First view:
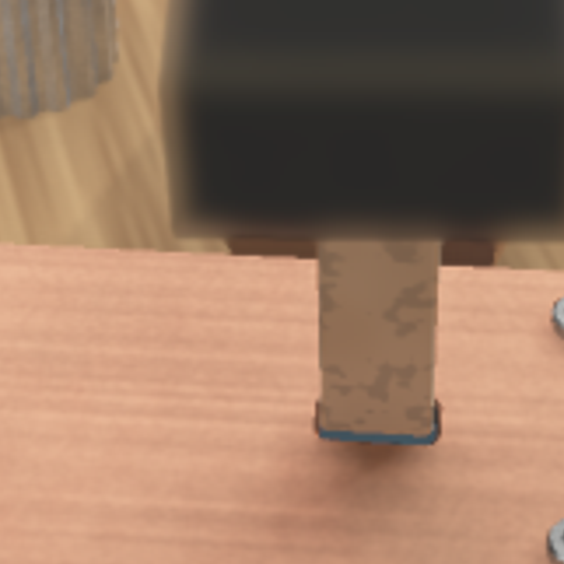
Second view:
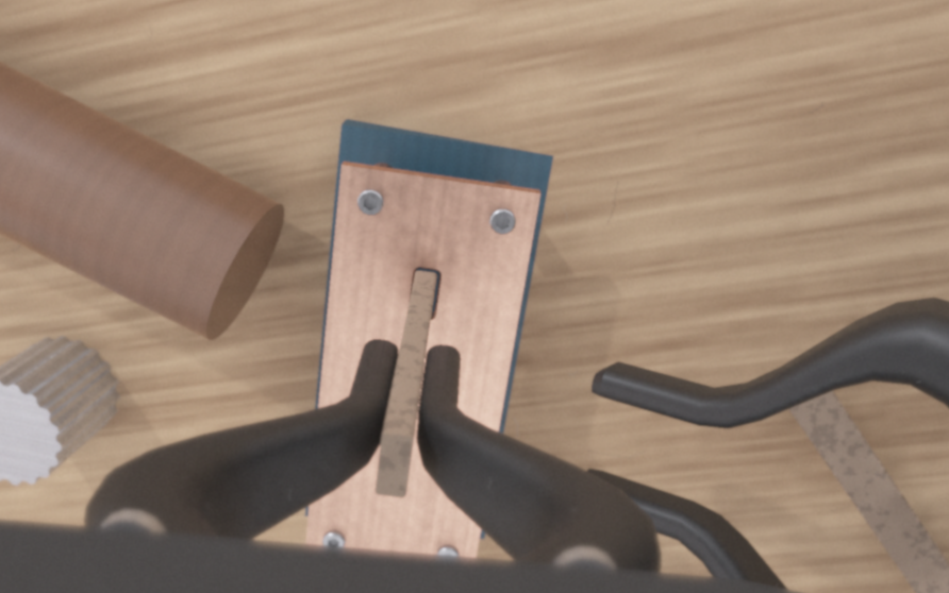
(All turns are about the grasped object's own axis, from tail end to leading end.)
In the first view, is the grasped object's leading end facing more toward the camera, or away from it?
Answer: away
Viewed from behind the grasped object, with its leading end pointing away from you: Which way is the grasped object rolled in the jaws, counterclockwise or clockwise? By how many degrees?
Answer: clockwise, 3°
